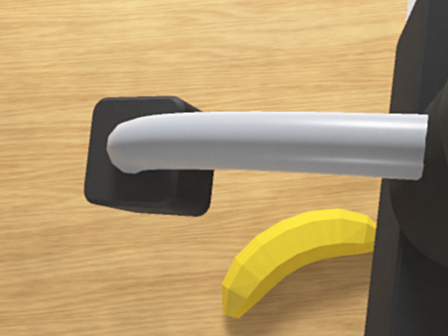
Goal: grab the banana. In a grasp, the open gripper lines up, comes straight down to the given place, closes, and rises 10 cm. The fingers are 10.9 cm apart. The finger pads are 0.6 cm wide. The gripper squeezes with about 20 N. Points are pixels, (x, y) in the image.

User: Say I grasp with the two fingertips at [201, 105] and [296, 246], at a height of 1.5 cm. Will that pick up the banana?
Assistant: No.
